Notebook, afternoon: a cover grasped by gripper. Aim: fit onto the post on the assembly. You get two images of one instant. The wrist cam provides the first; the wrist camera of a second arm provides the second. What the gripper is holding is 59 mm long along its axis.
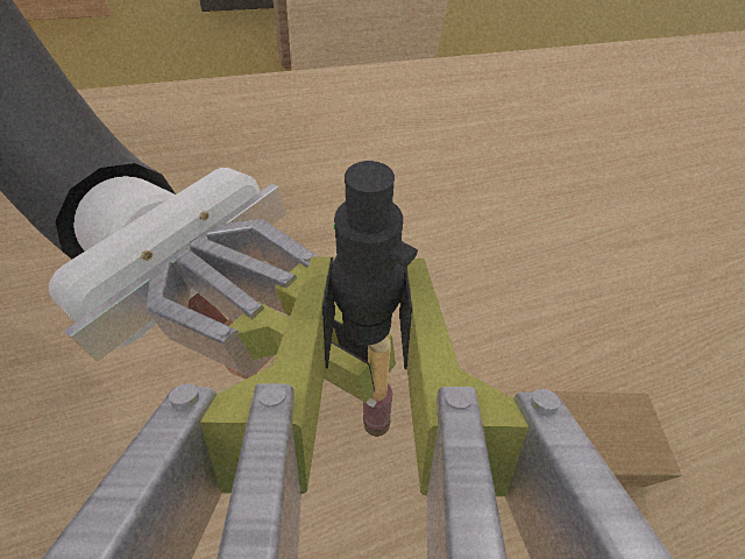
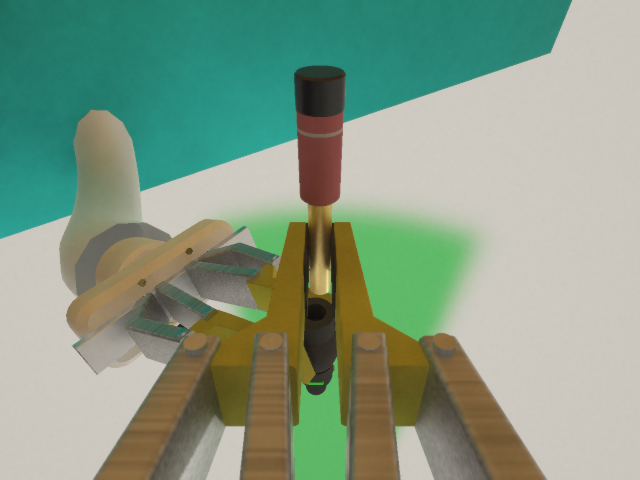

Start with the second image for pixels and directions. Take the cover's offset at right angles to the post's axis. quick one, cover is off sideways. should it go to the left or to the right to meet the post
to the right
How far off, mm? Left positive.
1.9 mm
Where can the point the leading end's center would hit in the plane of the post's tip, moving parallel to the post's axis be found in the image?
x=315, y=295
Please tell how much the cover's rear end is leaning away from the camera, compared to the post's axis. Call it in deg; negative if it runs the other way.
1
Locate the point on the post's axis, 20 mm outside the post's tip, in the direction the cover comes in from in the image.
x=320, y=320
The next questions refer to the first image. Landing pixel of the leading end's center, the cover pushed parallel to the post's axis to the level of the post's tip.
x=367, y=339
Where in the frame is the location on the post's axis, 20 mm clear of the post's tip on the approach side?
x=380, y=308
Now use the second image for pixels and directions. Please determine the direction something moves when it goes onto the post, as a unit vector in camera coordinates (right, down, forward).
[0.00, -0.77, -0.63]
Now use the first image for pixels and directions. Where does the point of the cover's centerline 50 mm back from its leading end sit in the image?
x=369, y=209
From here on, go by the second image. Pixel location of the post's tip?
x=320, y=288
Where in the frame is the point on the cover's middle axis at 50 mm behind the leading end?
x=316, y=375
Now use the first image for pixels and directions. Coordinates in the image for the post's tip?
x=379, y=341
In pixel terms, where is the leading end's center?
x=366, y=324
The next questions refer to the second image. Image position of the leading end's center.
x=315, y=312
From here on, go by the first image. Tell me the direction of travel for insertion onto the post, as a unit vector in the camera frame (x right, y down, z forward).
[0.00, 0.63, 0.78]
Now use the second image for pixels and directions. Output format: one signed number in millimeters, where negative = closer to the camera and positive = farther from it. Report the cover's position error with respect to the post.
-3.8
